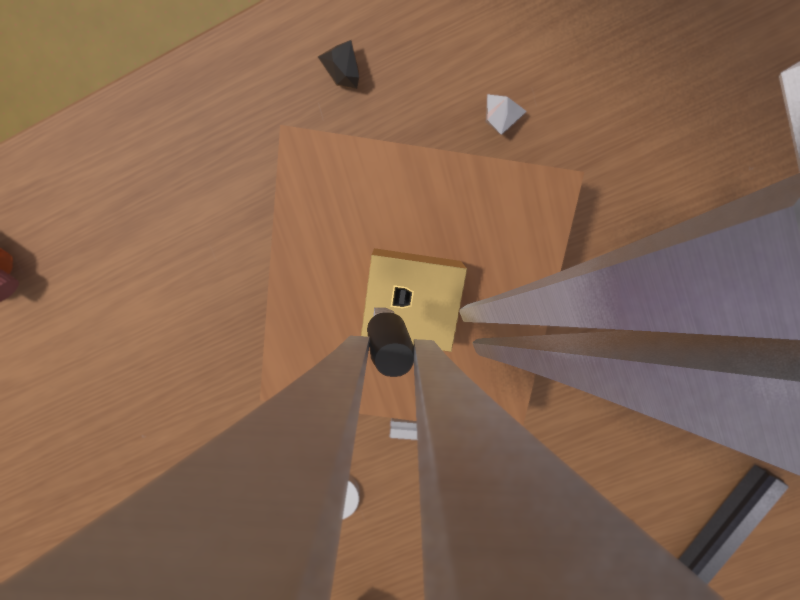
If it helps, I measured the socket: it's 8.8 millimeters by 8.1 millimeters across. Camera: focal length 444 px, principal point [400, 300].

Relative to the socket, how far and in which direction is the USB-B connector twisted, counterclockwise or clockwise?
It's twisted 5.0° counterclockwise.
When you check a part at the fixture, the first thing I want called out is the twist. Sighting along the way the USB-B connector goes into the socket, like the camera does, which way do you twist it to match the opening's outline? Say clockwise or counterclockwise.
clockwise
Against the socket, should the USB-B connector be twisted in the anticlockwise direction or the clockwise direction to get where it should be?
clockwise
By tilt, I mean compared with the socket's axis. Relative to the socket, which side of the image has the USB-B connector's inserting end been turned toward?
Left
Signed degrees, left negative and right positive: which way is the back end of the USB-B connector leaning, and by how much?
+6.7°
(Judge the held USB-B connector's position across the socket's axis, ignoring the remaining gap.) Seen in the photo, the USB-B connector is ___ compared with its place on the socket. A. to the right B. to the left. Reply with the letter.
B
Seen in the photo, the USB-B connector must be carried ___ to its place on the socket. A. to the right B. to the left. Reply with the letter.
A
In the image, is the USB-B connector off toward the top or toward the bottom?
Top
